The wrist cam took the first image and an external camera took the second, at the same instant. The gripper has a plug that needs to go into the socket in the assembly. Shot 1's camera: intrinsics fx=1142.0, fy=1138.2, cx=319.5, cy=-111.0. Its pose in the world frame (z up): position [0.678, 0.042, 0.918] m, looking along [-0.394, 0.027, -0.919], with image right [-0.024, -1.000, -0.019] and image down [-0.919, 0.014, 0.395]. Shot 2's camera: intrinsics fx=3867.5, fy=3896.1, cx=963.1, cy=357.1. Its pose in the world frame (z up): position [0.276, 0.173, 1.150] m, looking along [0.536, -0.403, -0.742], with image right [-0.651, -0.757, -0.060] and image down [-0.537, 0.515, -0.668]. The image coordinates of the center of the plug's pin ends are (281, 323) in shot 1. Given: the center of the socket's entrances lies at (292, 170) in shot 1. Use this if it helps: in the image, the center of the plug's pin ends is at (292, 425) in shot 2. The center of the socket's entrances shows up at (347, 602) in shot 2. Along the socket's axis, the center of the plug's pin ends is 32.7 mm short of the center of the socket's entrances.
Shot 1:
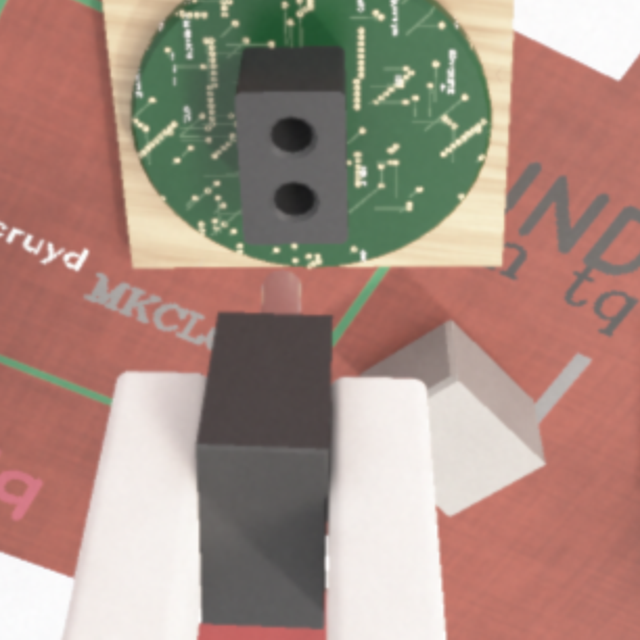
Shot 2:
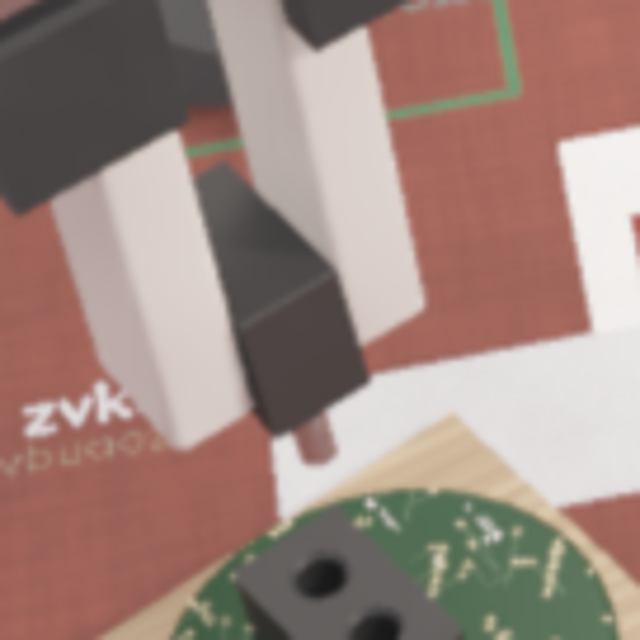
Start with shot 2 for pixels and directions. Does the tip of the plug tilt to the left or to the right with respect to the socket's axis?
Right

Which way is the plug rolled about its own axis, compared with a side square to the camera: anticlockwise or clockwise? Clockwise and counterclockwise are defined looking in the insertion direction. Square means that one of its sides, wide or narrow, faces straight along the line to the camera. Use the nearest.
Anticlockwise

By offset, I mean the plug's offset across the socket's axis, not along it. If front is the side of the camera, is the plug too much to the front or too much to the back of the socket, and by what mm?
Too much to the back, 1.0 mm.

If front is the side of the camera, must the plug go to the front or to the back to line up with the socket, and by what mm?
To the front, 1.0 mm.

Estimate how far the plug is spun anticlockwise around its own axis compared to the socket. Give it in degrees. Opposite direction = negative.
-2

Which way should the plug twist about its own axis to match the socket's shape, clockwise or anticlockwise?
Anticlockwise
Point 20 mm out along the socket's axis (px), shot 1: (286, 261)
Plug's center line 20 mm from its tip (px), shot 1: (270, 453)
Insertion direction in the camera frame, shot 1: [0.02, -0.39, 0.92]
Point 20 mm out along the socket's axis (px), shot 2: (317, 499)
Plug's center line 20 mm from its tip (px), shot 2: (254, 308)
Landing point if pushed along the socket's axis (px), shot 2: (341, 597)
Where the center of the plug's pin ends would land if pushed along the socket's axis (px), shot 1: (292, 164)
